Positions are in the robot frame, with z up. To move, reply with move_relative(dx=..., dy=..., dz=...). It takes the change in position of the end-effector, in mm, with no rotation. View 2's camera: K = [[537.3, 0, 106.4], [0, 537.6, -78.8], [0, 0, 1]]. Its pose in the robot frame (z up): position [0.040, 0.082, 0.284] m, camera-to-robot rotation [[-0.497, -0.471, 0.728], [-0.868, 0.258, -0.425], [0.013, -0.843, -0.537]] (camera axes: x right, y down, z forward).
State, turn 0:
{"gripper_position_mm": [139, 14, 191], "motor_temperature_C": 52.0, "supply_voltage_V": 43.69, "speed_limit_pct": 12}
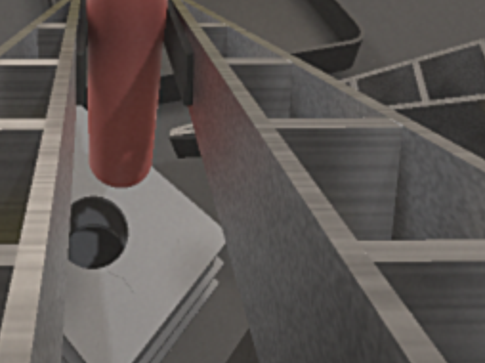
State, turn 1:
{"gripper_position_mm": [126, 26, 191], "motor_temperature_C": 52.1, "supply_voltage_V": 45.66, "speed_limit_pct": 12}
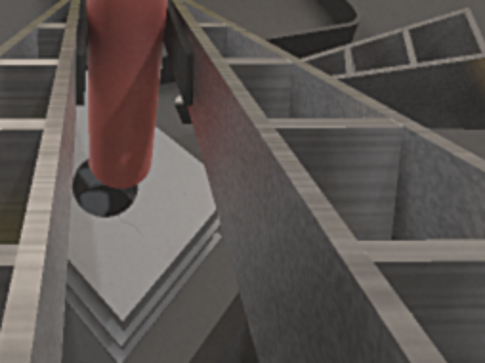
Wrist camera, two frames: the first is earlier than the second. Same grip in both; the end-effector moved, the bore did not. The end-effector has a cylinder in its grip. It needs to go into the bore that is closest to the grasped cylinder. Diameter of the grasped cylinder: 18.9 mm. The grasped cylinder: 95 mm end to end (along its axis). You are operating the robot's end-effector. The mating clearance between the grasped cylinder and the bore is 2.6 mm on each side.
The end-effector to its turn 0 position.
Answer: move_relative(dx=13, dy=-12, dz=0)
